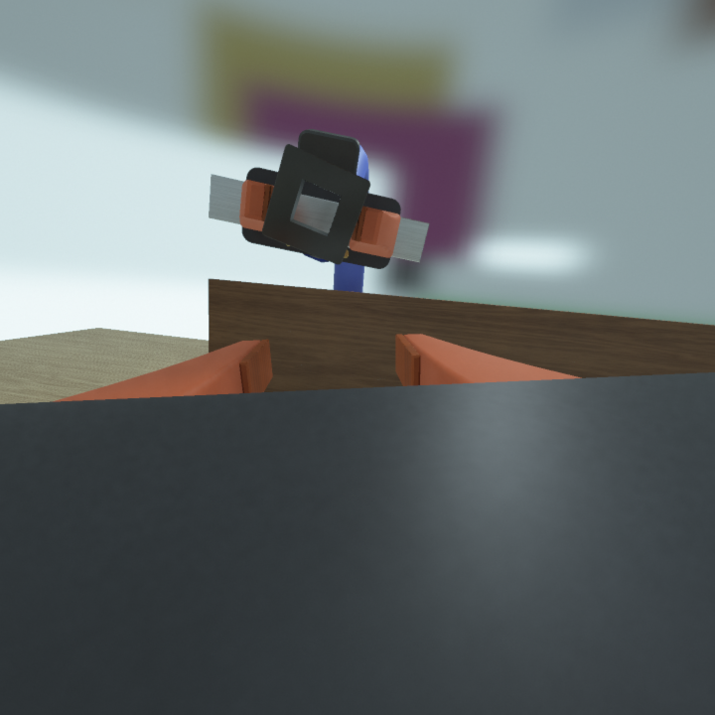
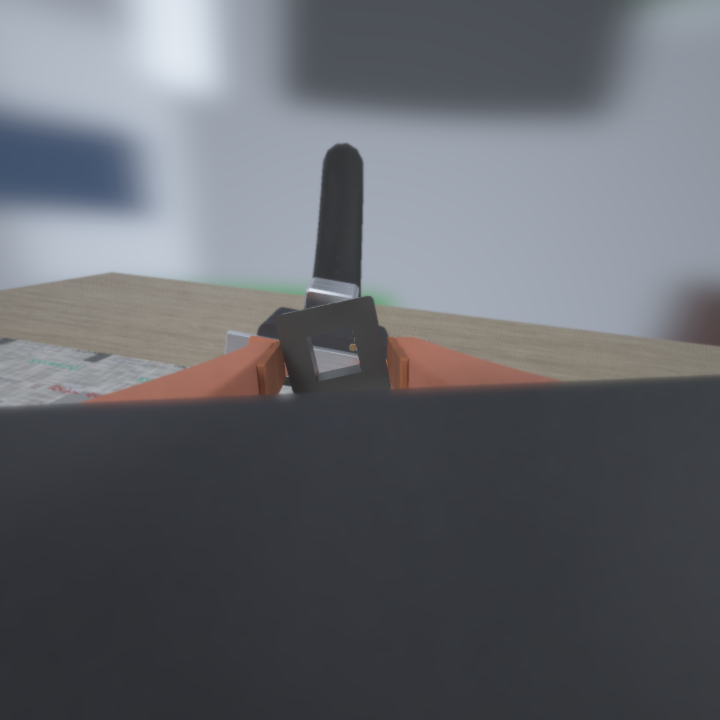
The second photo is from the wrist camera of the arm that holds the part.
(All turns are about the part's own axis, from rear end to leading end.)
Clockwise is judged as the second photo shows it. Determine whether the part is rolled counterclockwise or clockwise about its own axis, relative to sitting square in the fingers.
counterclockwise
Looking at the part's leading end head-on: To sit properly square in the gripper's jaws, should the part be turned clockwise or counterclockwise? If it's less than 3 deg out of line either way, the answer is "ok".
counterclockwise
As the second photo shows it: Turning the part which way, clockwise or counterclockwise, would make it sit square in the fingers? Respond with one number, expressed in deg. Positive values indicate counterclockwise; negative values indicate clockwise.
-10.2
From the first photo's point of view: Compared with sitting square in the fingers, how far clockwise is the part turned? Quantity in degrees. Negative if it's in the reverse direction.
10.2
